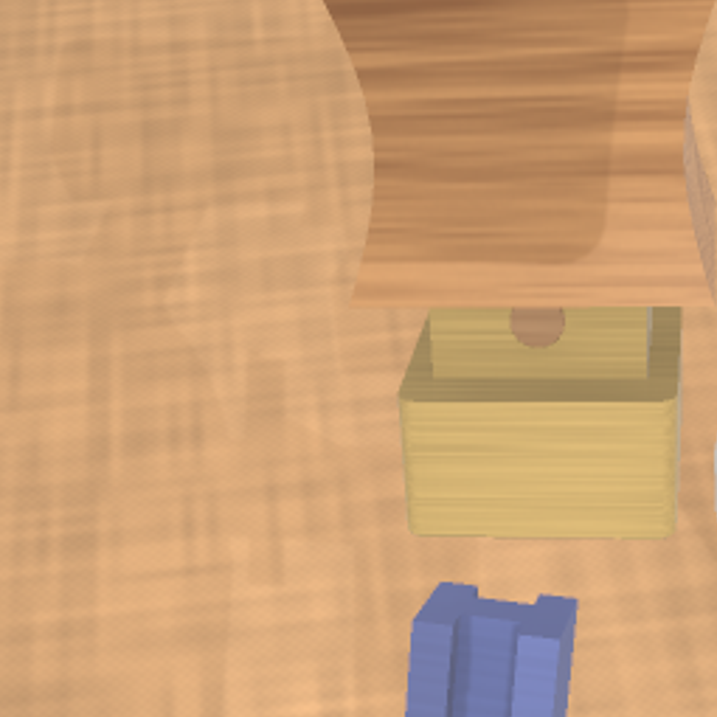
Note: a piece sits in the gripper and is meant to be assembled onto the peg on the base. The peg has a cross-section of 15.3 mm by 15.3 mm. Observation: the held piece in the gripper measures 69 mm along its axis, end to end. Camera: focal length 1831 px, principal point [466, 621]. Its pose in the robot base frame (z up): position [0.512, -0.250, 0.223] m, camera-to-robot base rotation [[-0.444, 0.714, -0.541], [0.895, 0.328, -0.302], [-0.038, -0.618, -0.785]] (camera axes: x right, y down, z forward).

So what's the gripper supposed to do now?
Tilt the piece's back end 7 degrees right and 13 degrees away from the camera, pivoting on its leading end. Twist it 4 degrees clockwise, as seen from its back end. Move the piece 4.2 mm left and 3.3 mm away from the camera. Then slide it straight on.
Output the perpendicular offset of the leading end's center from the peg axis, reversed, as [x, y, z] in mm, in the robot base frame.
[-0.9, -5.0, -1.6]
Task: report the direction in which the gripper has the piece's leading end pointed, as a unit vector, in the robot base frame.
[0.32, 0.18, -0.93]
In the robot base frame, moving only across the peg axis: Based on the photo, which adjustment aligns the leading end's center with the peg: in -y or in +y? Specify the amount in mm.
-y, 5.0 mm
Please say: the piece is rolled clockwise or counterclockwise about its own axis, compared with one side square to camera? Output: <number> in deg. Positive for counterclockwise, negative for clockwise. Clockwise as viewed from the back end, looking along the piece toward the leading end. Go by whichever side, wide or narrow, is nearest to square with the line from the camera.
-5
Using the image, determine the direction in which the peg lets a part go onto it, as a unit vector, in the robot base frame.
[0.55, 0.15, -0.82]
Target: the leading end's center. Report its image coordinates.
[550, 480]
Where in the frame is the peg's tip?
[497, 609]
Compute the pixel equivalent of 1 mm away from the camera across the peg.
2.8
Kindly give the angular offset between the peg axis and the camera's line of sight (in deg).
73 degrees
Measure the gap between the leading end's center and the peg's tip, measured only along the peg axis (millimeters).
15.1 mm
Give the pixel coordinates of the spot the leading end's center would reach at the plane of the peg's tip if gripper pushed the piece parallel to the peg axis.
[536, 622]
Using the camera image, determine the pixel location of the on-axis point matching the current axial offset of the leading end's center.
[509, 469]
